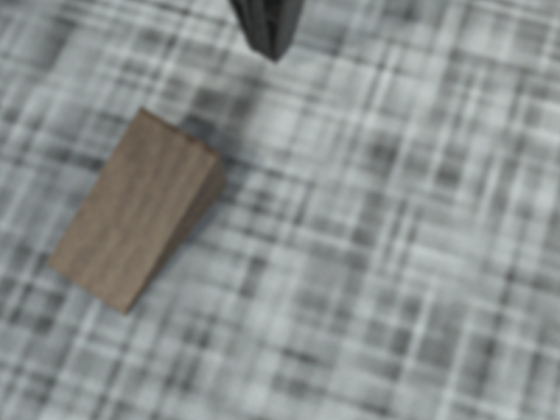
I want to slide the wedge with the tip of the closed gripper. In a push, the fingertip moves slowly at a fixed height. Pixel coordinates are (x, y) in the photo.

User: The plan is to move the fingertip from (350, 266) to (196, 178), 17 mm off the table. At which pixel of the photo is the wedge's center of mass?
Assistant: (148, 198)

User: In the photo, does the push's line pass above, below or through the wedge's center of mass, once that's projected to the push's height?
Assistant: Above it

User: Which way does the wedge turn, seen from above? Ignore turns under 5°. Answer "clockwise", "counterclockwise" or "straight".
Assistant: counterclockwise
